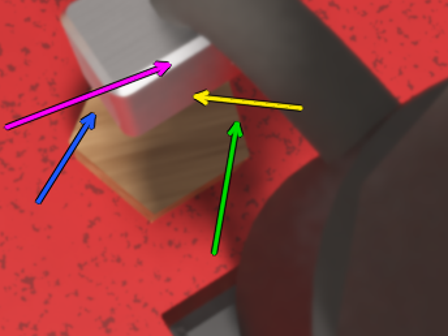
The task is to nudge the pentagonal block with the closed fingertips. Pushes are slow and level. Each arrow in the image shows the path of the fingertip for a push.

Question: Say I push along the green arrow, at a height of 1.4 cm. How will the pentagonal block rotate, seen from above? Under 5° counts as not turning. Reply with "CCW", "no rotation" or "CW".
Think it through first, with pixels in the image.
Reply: The push goes from (214, 253) to (236, 123).
In the image, it goes mostly up.
The center of mass is at (159, 131).
The push's line passes right of the center of mass.
Pushing up, right of the center of mass, turns it counterclockwise.
Answer: CCW
